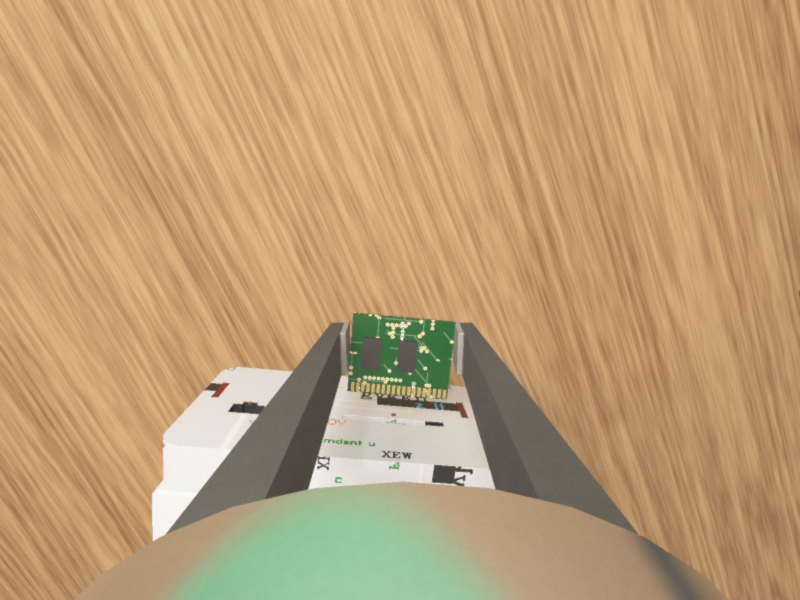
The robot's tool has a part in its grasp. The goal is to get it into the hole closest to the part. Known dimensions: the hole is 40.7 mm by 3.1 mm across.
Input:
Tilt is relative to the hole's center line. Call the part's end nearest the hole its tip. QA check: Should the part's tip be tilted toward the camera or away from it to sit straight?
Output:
The tip should be tilted 3° away from the camera.

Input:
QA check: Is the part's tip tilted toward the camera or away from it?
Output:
The tip is tilted 3° toward the camera.

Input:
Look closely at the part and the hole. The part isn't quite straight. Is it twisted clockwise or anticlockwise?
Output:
clockwise
